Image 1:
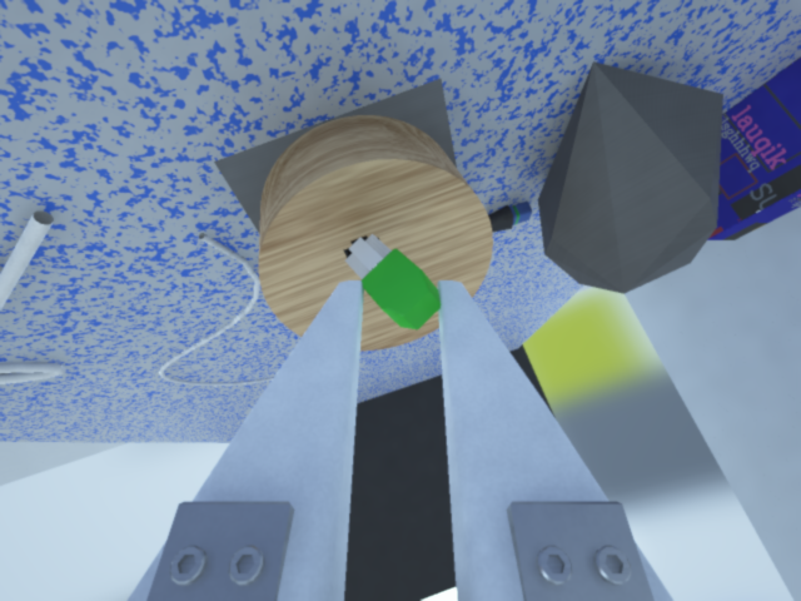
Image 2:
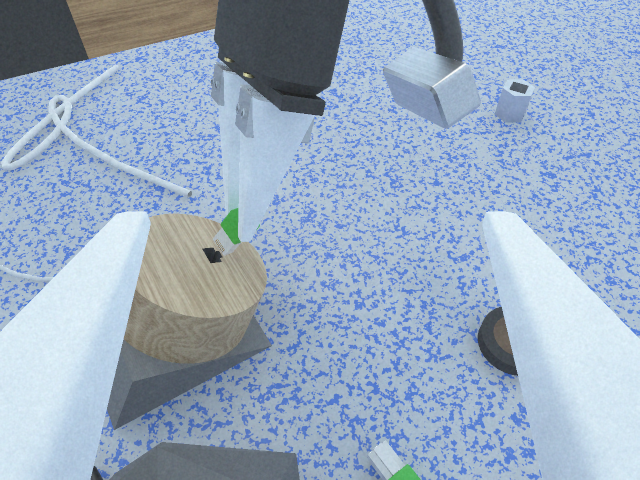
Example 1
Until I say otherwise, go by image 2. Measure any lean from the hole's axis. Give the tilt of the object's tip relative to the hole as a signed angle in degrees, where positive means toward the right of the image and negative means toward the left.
-12°
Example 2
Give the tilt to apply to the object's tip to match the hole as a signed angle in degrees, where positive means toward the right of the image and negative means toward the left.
+12°
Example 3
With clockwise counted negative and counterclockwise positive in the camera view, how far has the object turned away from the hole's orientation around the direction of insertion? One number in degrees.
+17°
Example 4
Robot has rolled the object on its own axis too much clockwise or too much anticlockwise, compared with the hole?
anticlockwise
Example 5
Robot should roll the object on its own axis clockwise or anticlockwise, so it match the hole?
clockwise
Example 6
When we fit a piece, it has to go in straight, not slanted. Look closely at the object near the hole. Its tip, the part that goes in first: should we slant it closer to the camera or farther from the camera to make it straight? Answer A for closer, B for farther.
A
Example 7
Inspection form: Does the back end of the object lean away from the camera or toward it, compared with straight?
The back end leans 13° toward the camera.
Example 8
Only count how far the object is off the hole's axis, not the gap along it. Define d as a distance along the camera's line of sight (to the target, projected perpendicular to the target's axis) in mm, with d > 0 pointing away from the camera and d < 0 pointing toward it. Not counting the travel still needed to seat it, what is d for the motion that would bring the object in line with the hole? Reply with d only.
-2.4
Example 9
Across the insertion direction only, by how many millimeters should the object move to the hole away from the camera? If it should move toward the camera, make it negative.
-2.4 mm
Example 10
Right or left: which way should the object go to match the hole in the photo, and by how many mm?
Left, 3.7 mm
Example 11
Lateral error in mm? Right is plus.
3.7 mm
